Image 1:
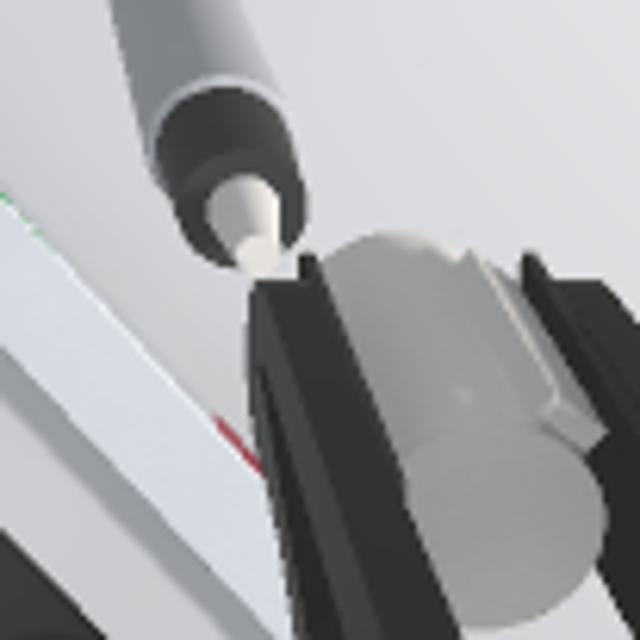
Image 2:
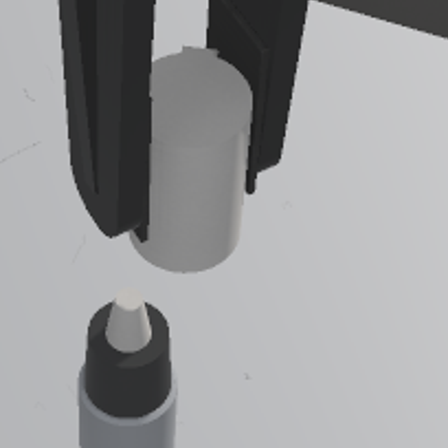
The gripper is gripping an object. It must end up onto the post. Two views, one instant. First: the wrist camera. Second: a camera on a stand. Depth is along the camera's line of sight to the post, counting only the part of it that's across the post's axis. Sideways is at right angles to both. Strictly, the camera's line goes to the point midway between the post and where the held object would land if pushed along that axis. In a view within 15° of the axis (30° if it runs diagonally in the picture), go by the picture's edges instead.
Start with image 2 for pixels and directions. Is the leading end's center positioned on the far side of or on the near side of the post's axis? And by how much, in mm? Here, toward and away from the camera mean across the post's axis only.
5.0 mm to the far side

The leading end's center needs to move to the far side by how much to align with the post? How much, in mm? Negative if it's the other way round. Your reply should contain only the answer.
-5.0
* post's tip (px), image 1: (258, 255)
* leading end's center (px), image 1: (389, 318)
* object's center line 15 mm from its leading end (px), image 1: (434, 416)
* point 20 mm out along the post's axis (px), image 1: (298, 372)
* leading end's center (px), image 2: (184, 227)
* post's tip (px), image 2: (129, 298)
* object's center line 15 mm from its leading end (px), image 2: (187, 164)
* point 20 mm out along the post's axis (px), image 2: (130, 219)
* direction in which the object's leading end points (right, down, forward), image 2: [-0.05, 0.56, 0.83]
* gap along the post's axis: 11.7 mm
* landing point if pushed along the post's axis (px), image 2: (181, 273)
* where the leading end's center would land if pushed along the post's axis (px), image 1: (360, 253)
